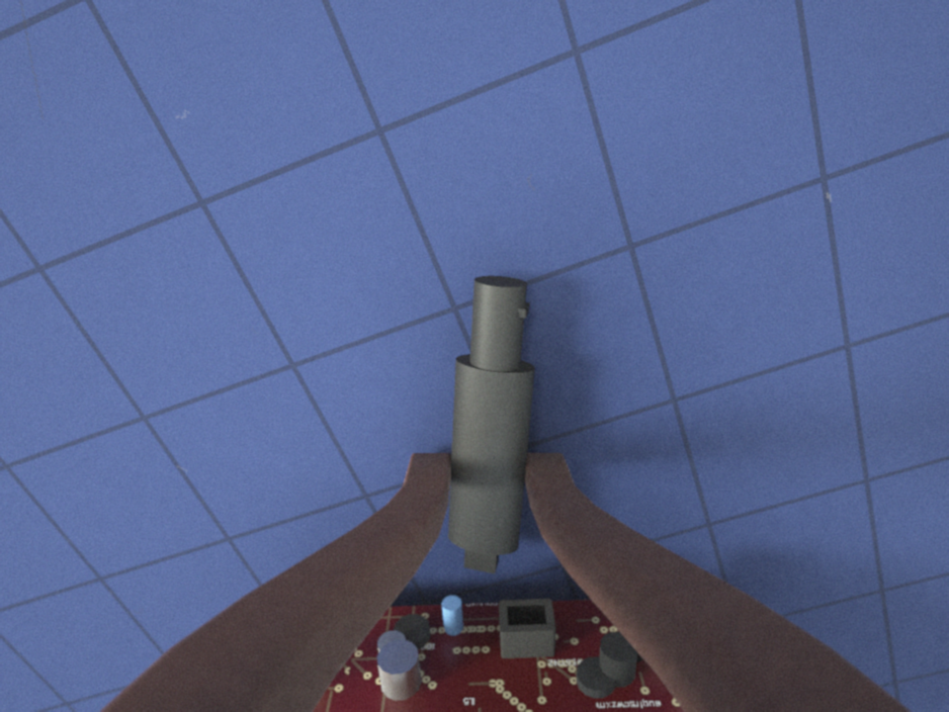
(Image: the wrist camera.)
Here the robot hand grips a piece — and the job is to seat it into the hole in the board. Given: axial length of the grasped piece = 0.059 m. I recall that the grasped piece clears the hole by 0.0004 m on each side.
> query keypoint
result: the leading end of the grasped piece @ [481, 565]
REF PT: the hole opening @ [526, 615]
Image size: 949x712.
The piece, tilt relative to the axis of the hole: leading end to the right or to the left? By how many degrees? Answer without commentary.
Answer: left, 6°

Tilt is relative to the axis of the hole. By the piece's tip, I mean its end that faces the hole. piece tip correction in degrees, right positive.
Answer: 6

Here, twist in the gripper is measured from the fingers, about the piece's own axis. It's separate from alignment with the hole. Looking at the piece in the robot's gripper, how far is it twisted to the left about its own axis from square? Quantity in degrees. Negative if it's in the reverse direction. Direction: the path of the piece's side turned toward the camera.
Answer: +14

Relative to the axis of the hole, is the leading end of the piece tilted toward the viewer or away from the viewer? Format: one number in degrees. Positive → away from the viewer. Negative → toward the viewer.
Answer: -5

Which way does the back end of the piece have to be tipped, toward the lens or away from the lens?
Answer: Toward the lens

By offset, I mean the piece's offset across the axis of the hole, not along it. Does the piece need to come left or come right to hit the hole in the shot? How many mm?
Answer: Right, 8.4 mm

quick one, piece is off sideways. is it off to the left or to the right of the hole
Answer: to the left

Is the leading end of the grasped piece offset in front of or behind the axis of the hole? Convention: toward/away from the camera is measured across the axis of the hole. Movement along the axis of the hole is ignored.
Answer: behind

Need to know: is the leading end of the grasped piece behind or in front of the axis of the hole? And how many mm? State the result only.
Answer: behind, 10.0 mm

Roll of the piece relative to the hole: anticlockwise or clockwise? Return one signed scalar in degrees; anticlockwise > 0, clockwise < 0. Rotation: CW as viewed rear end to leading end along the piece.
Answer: -14

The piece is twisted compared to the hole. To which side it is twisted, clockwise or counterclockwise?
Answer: Clockwise
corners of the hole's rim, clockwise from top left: [506, 606], [544, 604], [547, 624], [507, 625]
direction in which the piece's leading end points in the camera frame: [-0.05, 0.93, 0.37]
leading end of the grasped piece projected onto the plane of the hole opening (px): [482, 577]
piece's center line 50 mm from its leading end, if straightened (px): [468, 339]
